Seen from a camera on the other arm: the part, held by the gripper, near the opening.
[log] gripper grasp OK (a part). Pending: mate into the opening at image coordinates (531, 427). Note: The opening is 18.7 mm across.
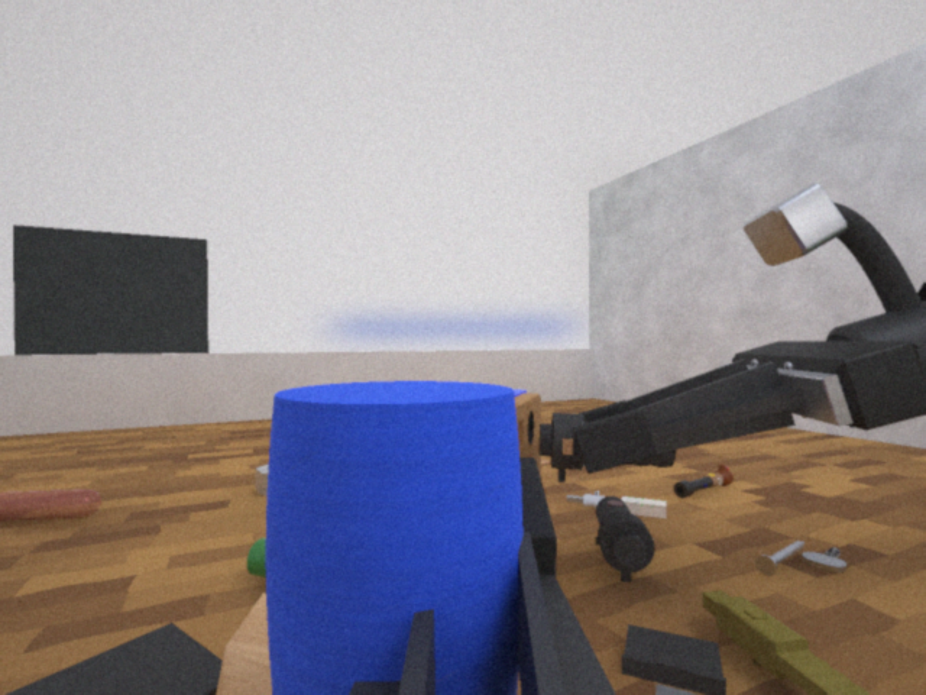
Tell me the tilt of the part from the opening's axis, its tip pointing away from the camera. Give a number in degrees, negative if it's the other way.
-12
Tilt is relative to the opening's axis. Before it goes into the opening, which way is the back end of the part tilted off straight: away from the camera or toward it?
The back end is tilted 12° away from the camera.
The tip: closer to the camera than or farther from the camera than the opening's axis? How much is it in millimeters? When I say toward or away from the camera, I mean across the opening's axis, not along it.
Unclear from this view: somewhere between 15 mm closer and 3 mm farther. A closer look or another angle would help.
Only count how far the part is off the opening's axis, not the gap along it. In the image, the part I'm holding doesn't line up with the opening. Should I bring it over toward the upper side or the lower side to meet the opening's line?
upper
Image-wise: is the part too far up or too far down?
Too far down
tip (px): (539, 439)
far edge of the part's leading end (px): (539, 439)
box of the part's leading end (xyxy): [539, 424, 540, 455]
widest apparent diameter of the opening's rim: 33 px
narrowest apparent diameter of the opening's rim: 6 px
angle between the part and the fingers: 19°
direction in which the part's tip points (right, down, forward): [-0.99, -0.03, 0.13]
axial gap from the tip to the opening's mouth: 7 mm
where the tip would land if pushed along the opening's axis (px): (526, 438)
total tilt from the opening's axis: 12°
